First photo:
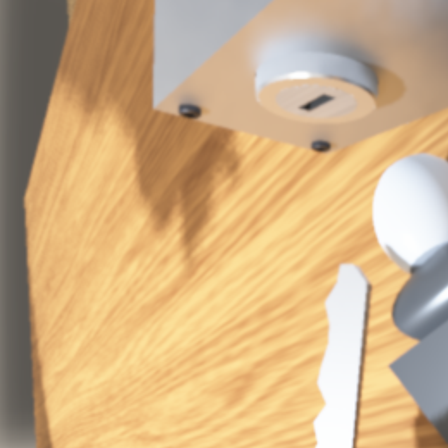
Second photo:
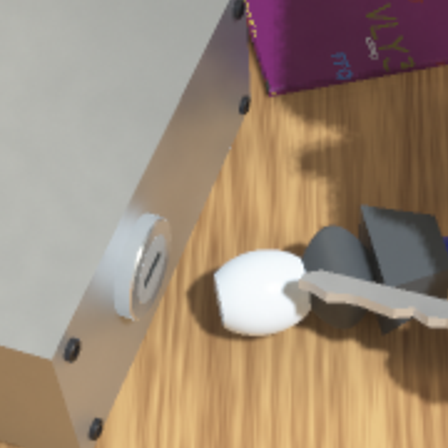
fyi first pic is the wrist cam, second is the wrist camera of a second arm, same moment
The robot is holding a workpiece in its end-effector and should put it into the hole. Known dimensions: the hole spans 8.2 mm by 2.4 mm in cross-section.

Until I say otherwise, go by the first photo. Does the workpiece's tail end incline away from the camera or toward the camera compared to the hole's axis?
Toward
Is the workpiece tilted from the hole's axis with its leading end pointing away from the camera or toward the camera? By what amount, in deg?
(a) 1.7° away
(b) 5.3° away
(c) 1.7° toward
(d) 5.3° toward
a
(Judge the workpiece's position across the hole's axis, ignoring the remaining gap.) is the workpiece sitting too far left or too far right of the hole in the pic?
too far right
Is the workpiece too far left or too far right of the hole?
right
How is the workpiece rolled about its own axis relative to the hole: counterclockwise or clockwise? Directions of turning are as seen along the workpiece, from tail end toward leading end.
Clockwise
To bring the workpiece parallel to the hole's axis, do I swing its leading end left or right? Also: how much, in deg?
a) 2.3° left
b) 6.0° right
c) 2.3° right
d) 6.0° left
a
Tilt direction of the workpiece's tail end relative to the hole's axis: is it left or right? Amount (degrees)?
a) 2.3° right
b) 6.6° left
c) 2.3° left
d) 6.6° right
c
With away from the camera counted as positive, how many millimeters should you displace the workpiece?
5.0 mm
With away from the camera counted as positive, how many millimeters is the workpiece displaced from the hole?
-5.0 mm
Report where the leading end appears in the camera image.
(349, 265)
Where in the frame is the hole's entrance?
(316, 102)
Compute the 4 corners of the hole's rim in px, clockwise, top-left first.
(297, 107), (324, 93), (336, 97), (309, 111)
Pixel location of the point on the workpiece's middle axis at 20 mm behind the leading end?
(338, 385)
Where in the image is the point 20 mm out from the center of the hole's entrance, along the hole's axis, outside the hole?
(311, 223)
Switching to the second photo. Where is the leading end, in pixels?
(300, 280)
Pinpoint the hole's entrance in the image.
(152, 269)
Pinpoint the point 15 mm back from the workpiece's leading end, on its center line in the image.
(373, 298)
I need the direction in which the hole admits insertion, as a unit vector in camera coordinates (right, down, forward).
[-0.96, -0.26, 0.08]
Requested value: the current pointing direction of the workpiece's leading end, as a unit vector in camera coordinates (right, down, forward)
[-0.96, -0.23, 0.12]
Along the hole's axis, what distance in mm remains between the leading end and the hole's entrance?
27.3 mm
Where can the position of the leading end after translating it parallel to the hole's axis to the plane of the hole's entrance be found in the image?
(168, 244)
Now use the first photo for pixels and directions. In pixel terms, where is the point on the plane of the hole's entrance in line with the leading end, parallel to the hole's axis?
(359, 92)
